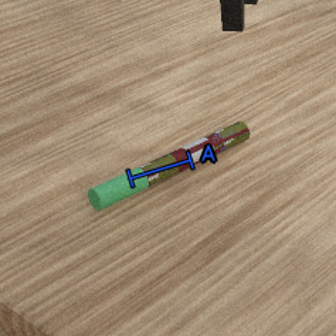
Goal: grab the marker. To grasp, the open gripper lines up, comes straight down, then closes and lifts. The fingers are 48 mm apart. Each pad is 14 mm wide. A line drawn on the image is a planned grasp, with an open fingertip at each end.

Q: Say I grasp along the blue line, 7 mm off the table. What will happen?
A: A finger hits the marker on the way in.
